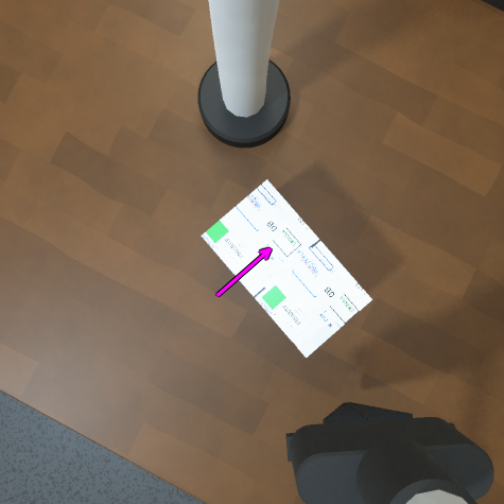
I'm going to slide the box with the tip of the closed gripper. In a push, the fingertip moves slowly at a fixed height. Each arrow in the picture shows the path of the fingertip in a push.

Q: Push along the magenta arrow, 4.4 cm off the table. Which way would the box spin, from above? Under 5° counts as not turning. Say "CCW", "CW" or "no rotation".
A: CW
